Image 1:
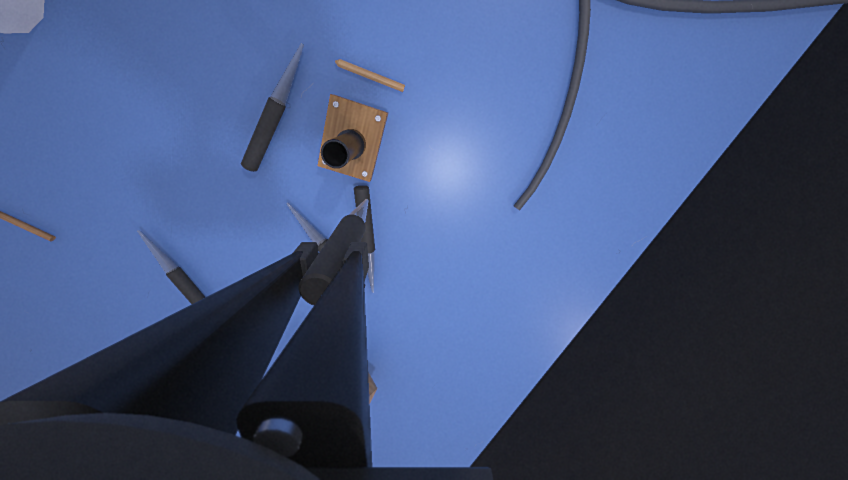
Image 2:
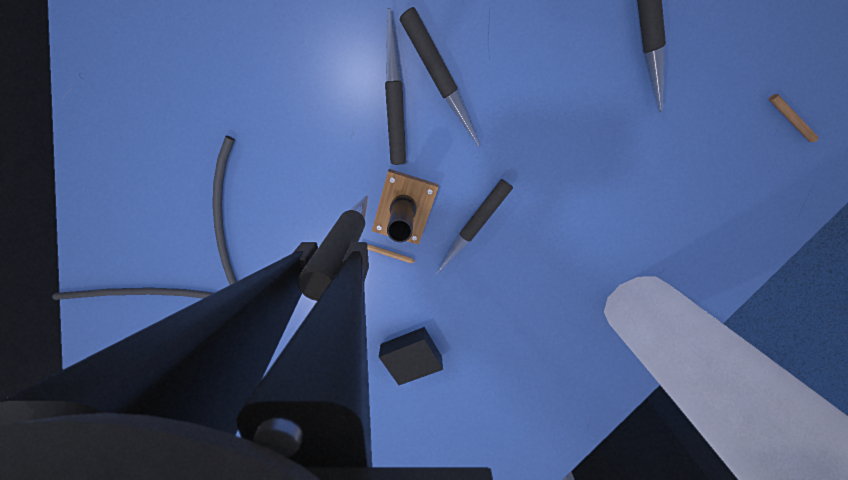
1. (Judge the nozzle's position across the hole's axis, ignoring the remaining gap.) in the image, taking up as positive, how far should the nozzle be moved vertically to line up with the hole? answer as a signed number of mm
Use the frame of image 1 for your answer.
+26.6 mm

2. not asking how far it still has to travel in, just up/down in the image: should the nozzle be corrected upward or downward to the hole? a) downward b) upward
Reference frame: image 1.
b

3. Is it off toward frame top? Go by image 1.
No

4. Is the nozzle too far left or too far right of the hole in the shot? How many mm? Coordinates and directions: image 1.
Right, 19.3 mm

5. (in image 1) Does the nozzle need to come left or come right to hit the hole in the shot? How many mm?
Left, 19.3 mm

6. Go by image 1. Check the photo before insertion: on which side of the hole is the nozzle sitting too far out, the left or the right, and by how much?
The right, 19.3 mm
